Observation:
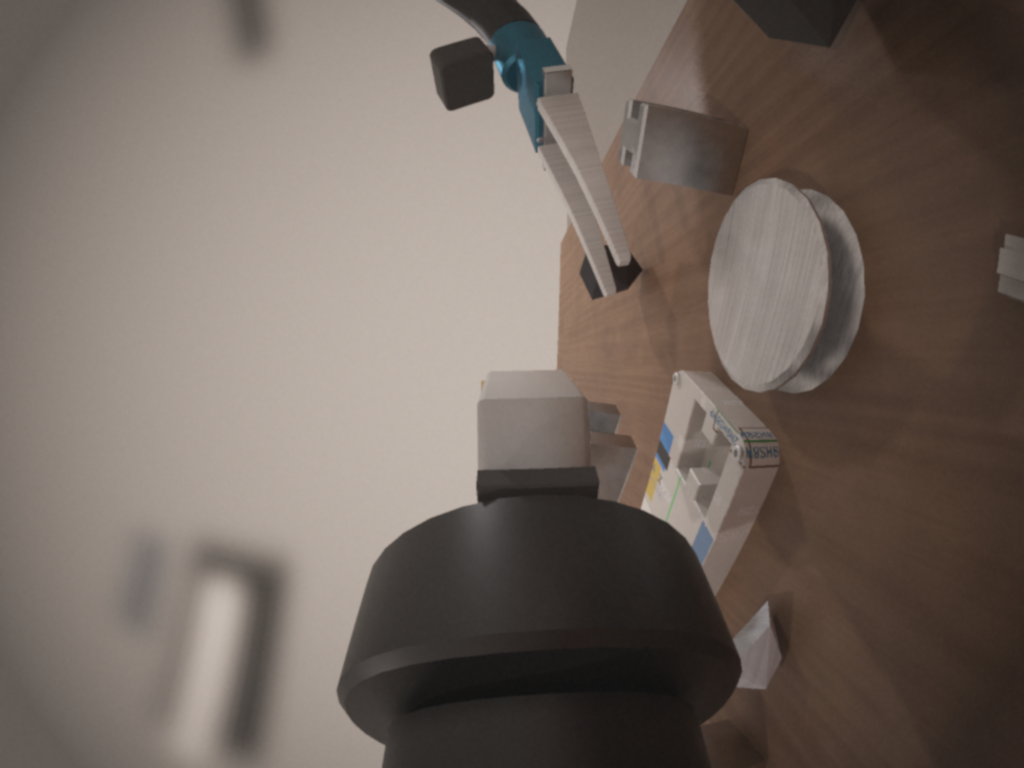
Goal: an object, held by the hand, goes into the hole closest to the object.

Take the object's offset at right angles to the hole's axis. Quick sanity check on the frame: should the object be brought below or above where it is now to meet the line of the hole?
Above

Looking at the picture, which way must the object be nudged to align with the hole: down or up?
Up

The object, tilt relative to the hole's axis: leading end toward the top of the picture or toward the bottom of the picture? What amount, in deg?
Down, 5°

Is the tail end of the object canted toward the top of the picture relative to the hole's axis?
Yes

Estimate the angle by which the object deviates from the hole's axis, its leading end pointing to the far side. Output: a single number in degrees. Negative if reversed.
4

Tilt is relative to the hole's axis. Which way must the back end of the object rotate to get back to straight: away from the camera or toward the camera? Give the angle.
Away from the camera, 4°

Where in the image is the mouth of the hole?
[700, 458]

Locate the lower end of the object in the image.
[616, 460]

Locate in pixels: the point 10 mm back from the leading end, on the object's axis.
[593, 458]

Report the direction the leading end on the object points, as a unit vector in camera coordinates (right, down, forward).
[0.99, 0.14, 0.08]

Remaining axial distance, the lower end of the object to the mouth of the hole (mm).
38.7 mm

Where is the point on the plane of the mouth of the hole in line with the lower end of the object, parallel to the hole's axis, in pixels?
[700, 459]
